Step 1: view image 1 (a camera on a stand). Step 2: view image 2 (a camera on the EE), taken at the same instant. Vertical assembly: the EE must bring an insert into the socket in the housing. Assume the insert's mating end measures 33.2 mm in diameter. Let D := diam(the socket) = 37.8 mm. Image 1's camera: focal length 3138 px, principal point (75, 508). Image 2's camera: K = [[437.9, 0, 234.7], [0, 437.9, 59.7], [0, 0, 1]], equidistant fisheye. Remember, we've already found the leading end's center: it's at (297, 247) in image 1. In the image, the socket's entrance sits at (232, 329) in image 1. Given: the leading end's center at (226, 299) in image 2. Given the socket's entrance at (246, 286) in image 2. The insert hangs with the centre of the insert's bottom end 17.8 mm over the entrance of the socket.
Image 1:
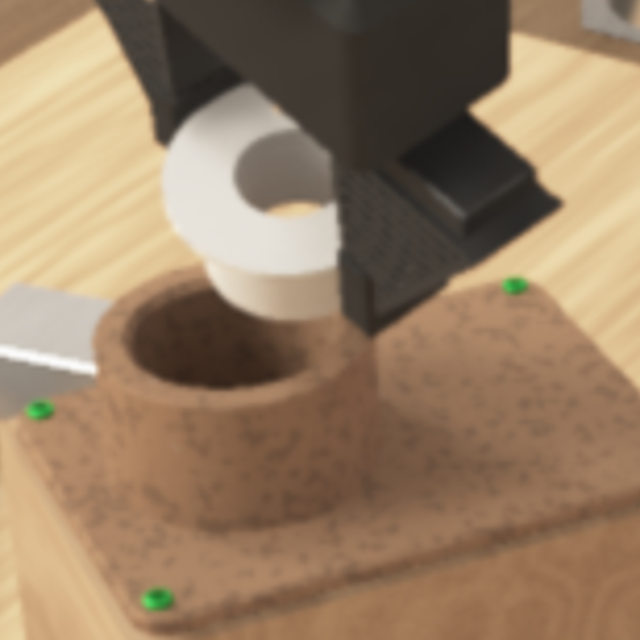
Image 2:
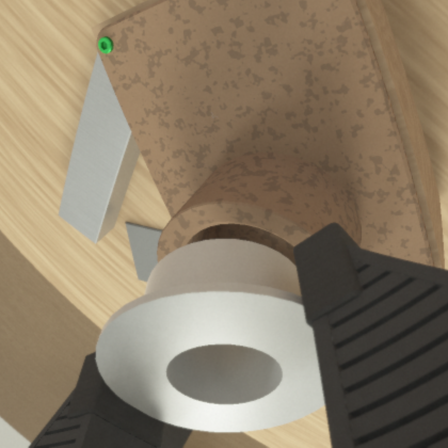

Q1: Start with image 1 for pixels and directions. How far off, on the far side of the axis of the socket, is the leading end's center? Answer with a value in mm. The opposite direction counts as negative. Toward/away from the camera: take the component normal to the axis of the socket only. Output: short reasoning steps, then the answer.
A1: Image 1: leading end at (297, 247), socket at (232, 329)
Image 2: leading end at (226, 299), socket at (246, 286)
Let g be the gap along the axis, d the offset away from image 1's camera, and s the offset to the right in image 1
s ≈ 12.8 mm
In image 1 it looks 13.7 mm out along the axis: 0.85 g + 0.52 d - 0.01 s = 13.7
In image 2 it looks -2.3 mm across the axis (right is positive): -0.92 d - 0.38 s = -2.3
Solving: g = 18.0 mm, d = -2.8 mm
Answer: -2.8

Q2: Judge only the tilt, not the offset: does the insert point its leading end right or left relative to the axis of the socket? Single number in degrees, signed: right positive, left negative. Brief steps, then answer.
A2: Leading end at (297, 247)
20 mm back along its center line: (290, 174)
If it were straight, that would be at (290, 148)
The difference has a component of 2.0 px left
At about 5.74 px/mm, that's 2.0 / 5.74 = 0.3 mm
Its back end leans asin(0.3 / 20) = 1° that way, so its leading end points right
Answer: 1

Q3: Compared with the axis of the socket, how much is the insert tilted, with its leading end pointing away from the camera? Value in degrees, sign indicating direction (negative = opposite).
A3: 21
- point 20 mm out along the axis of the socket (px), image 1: (224, 234)
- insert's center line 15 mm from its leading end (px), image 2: (224, 354)
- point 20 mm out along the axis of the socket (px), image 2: (215, 341)
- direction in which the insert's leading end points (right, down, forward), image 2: [0.00, -0.24, 0.97]
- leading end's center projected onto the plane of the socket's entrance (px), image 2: (254, 250)
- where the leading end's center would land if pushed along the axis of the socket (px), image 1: (303, 331)
